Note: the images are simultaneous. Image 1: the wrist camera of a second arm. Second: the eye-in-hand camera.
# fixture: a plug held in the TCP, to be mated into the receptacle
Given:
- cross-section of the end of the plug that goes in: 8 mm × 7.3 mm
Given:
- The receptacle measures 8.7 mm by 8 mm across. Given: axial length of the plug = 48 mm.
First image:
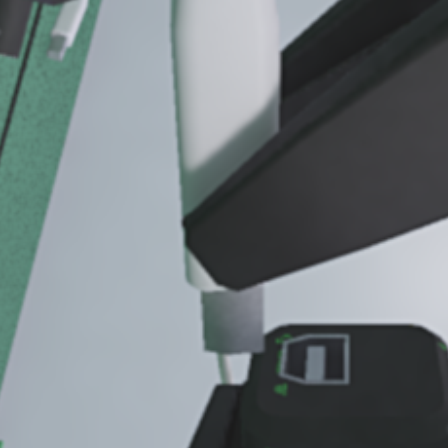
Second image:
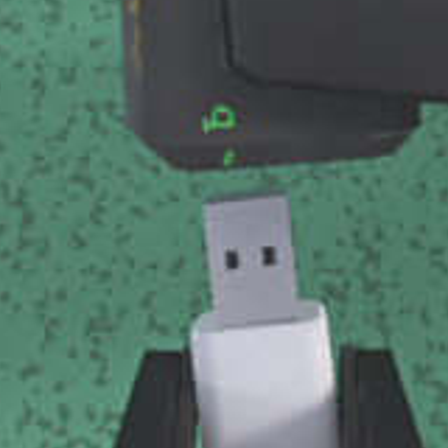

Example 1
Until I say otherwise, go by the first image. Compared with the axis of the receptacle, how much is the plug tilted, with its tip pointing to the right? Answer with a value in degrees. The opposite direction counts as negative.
-2
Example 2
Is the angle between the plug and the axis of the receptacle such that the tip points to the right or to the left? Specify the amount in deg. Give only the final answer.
Left, 2°
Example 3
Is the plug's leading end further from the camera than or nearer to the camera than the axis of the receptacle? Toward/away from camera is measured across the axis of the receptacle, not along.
Nearer
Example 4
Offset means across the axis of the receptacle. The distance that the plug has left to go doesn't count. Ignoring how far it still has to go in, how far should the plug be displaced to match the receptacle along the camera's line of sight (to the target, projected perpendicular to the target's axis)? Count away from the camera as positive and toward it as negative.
+1.1 mm
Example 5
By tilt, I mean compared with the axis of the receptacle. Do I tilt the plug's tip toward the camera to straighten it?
Yes.
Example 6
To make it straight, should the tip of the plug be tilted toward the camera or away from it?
The tip should be tilted 3° toward the camera.
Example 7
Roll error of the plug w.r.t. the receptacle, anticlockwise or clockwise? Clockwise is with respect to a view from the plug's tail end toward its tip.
Anticlockwise
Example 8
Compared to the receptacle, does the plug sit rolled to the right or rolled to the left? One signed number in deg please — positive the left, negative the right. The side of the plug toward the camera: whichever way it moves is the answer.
-12
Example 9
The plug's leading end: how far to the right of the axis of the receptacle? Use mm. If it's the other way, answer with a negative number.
-10.5
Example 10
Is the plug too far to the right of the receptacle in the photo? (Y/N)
N
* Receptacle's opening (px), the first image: (315, 358)
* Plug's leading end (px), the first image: (232, 333)
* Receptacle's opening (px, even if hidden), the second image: (236, 144)
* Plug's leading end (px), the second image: (245, 193)
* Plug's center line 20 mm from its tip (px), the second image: (267, 399)
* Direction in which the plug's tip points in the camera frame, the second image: [-0.11, -0.99, 0.06]
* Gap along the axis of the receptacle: 6.0 mm
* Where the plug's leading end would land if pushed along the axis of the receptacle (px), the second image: (242, 132)
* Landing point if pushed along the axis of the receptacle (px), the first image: (235, 370)
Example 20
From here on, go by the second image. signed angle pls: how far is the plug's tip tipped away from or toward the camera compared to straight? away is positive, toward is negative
+2°
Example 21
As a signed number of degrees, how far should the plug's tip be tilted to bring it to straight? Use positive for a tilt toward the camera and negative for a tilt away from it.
+2°
